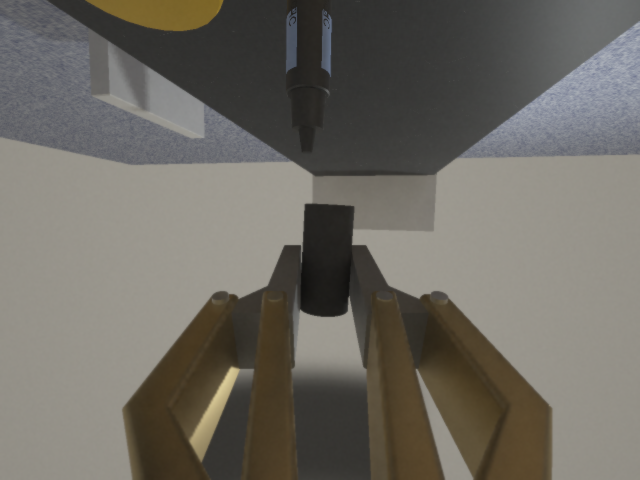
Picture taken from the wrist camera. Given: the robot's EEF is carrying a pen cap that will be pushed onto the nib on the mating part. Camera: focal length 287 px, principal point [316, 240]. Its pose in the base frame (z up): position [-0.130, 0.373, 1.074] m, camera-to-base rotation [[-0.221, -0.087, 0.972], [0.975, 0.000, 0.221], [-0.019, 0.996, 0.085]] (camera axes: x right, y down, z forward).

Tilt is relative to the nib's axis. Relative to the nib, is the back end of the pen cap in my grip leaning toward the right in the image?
No
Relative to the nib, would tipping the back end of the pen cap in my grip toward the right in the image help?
Yes
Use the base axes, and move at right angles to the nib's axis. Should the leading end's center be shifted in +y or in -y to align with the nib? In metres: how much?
0.005 m -y
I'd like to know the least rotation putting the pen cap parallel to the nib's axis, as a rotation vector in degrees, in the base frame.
[-2, -1, 0]
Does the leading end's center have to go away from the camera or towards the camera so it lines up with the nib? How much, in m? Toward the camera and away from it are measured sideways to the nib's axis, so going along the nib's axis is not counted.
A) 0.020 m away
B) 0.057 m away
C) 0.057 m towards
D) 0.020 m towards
A
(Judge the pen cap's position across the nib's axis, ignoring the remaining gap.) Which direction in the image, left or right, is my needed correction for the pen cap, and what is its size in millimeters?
Left, 10 mm
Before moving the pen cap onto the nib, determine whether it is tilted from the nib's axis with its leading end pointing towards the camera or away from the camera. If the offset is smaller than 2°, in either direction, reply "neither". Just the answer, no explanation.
neither
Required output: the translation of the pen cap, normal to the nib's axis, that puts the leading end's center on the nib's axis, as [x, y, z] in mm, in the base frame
[21.3, -5.3, 0.0]
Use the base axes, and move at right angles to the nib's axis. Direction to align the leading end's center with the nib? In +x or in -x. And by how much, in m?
0.021 m +x
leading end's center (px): [329, 204]
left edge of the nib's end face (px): [301, 152]
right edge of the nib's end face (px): [312, 152]
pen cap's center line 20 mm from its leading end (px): [326, 255]
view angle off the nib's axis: 78°
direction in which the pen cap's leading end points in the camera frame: [0.05, -0.99, -0.10]
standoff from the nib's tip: 0.024 m
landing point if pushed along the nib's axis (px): [330, 141]
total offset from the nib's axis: 0.022 m
